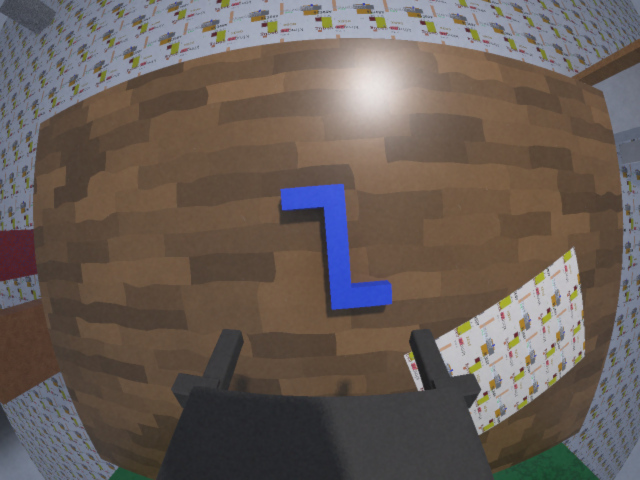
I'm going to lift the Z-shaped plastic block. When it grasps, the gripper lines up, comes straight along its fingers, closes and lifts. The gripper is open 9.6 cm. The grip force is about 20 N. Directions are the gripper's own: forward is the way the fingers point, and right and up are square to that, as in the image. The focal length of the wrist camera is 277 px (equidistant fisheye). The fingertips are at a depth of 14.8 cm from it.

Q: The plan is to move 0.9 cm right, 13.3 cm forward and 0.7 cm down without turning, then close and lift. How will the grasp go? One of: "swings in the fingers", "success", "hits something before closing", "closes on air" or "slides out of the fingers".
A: success

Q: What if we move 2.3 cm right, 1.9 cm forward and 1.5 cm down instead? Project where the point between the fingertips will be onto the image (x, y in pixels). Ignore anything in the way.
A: (362, 335)

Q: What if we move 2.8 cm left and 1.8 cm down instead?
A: (279, 359)

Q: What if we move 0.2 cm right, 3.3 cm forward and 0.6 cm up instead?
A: (329, 297)

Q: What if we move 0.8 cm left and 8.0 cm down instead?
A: (314, 412)

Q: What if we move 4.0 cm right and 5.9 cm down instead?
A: (382, 396)

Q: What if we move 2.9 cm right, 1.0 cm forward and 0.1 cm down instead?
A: (375, 329)

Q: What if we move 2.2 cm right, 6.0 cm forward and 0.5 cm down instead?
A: (355, 288)

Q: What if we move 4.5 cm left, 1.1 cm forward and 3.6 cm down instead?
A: (260, 364)
